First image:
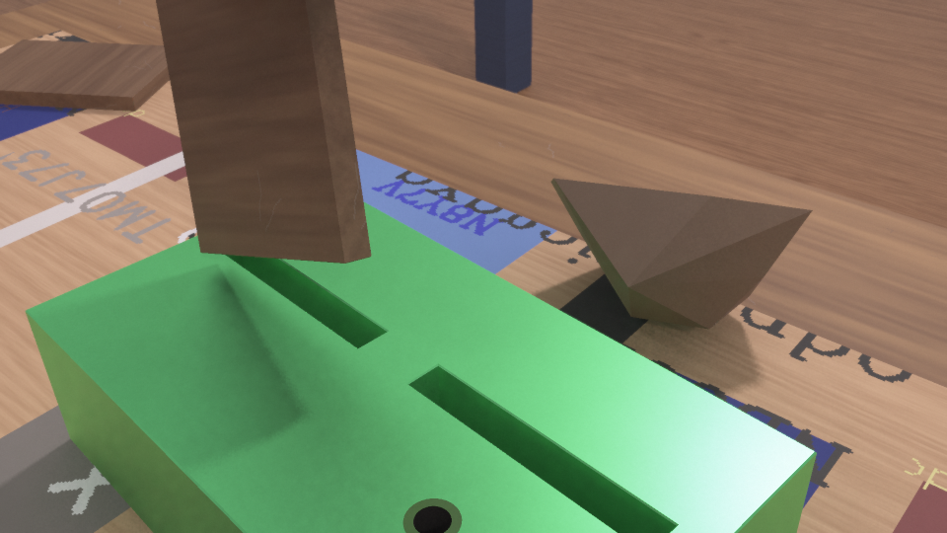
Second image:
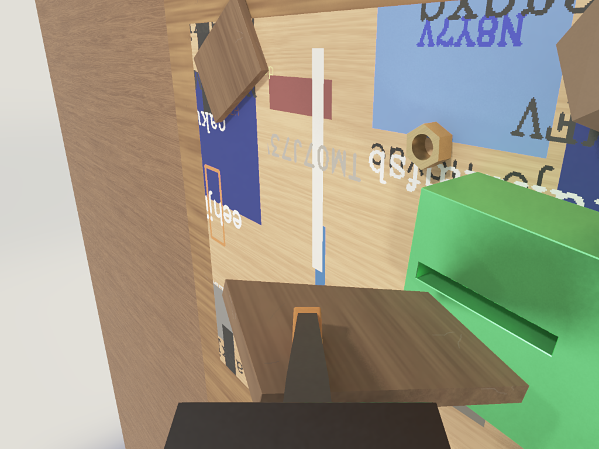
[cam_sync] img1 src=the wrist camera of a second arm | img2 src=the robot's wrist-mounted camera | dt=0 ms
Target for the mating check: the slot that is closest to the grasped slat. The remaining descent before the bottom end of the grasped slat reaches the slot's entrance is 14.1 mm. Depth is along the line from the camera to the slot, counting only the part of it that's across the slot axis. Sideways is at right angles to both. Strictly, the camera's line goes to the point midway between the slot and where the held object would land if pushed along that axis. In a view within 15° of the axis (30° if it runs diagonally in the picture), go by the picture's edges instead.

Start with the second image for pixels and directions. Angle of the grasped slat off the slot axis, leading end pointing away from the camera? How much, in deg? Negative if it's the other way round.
-2
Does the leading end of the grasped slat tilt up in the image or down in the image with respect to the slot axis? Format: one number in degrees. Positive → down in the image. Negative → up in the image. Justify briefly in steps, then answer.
Leading end at [468, 339]
50 mm back along its center line: [347, 337]
If it were straight, that would be at [373, 399]
The difference has a component of 67.6 px up in the image
At about 3.3 px/mm, that's 67.6 / 3.3 = 20.5 mm
Its tail end leans asin(20.5 / 50) = 24° that way, so its leading end points down in the image
Answer: 24
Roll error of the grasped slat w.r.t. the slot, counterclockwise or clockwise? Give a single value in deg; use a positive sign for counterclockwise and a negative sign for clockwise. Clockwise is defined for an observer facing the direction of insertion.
1
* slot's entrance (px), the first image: [292, 283]
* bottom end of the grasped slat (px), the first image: [278, 254]
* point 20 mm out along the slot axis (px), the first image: [280, 210]
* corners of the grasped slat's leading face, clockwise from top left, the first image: [200, 253], [225, 247], [371, 256], [345, 263]
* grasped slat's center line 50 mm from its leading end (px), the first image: [240, 22]
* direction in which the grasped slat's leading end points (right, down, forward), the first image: [0.12, 0.98, 0.18]
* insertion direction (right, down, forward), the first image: [0.02, 0.83, 0.56]
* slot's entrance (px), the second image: [478, 304]
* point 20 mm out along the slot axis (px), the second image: [446, 321]
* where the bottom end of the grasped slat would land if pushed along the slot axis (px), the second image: [489, 325]
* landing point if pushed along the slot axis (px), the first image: [286, 306]
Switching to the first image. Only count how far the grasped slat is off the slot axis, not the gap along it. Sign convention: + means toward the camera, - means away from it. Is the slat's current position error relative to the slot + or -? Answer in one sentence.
The error is +.
